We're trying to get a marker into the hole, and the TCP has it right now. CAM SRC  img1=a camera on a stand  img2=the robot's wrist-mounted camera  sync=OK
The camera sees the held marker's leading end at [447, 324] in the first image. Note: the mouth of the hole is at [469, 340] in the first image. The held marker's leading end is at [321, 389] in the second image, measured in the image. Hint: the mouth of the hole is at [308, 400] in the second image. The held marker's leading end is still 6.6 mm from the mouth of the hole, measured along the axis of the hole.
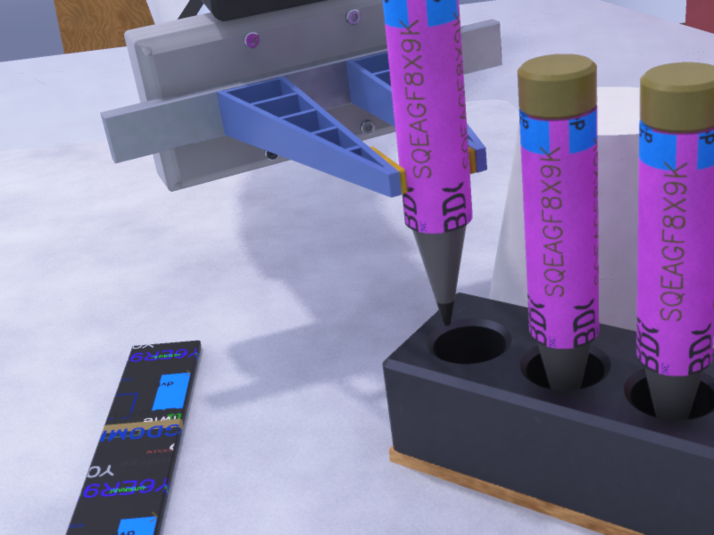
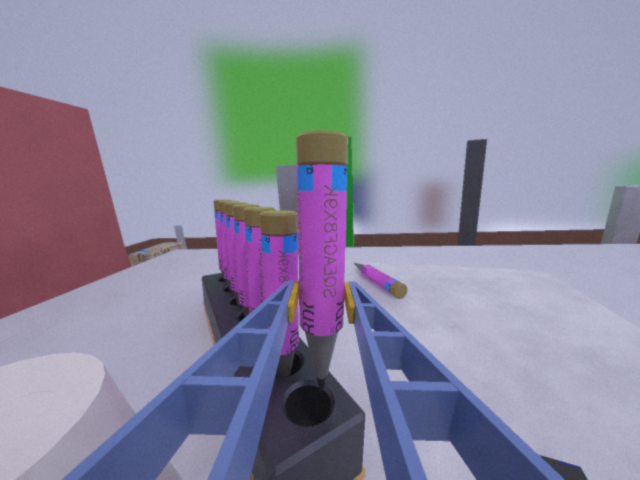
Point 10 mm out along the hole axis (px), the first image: [466, 309]
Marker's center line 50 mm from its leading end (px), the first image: [432, 149]
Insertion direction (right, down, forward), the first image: [0.11, 0.88, 0.47]
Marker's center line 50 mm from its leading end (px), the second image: [321, 278]
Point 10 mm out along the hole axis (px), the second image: [308, 381]
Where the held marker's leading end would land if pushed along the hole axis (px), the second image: [321, 403]
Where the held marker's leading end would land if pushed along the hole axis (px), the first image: [449, 345]

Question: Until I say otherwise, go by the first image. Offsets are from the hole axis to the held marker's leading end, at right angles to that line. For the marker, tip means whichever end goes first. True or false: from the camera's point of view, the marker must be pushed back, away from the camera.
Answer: True

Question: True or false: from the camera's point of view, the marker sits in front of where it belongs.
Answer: True

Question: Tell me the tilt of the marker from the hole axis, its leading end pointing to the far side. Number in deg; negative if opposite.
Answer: 0
